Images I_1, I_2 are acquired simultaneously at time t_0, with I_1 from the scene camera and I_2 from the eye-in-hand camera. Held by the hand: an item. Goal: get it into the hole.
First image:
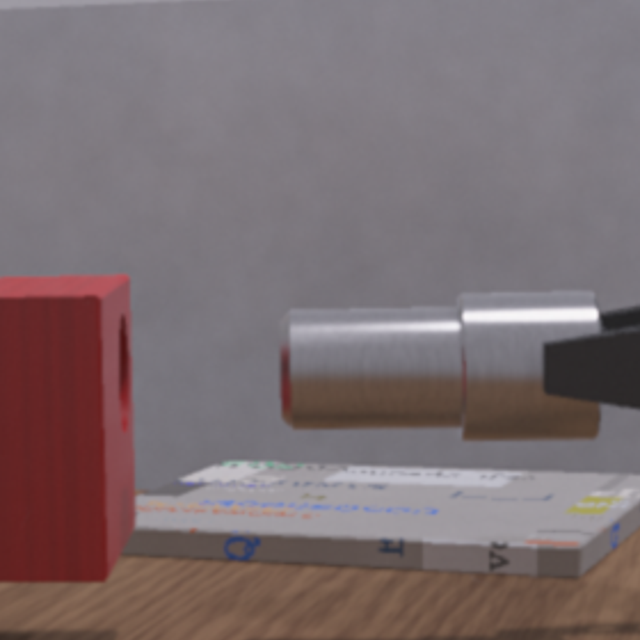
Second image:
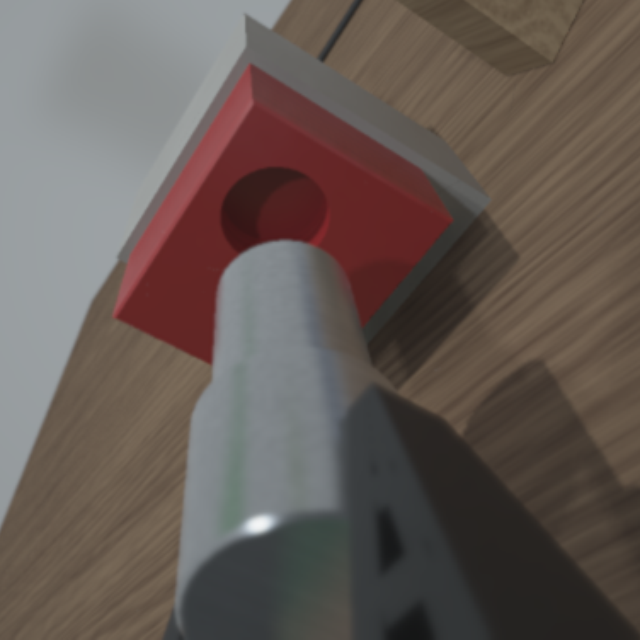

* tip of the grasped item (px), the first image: x=281, y=370
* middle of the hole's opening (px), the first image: x=124, y=372
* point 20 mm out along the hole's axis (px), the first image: x=230, y=371
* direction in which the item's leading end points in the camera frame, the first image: [-0.99, 0.02, 0.14]
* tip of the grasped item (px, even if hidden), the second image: x=283, y=293
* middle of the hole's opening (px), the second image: x=274, y=217
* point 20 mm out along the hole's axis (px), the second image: x=280, y=266
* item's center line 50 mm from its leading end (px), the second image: x=310, y=550
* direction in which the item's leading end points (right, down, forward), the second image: [0.00, -0.46, 0.89]
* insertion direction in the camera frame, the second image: [0.00, -0.46, 0.89]
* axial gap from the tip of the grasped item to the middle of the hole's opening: 29 mm
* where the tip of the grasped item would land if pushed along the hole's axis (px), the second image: x=274, y=217
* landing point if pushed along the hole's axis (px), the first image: x=124, y=372
